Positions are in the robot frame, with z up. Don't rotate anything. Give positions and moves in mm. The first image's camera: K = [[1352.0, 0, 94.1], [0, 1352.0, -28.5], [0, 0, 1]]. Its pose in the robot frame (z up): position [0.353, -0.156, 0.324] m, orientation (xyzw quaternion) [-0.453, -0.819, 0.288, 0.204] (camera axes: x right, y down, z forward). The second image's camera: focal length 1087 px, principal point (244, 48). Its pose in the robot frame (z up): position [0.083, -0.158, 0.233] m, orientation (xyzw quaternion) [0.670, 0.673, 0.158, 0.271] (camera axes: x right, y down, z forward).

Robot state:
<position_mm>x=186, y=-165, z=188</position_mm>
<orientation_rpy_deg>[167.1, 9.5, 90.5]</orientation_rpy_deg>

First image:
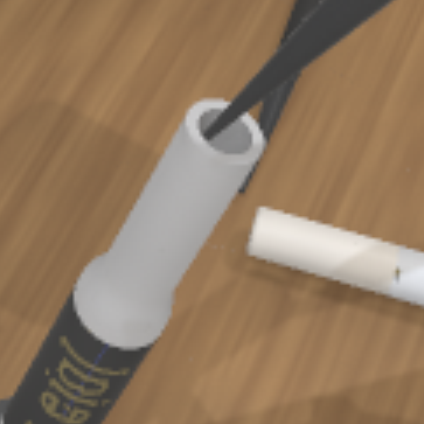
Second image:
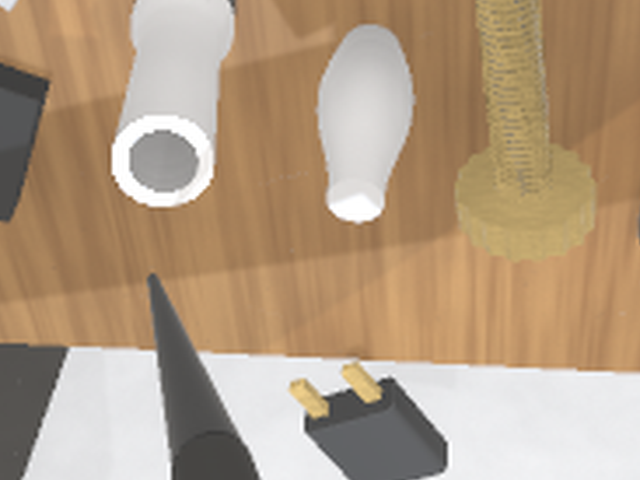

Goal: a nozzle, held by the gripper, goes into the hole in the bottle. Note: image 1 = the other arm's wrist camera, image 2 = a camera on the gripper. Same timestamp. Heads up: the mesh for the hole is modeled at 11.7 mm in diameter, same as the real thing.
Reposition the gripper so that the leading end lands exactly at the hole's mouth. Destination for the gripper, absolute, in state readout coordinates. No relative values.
x=174, y=-165, z=174
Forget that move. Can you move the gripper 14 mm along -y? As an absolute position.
x=186, y=-179, z=188
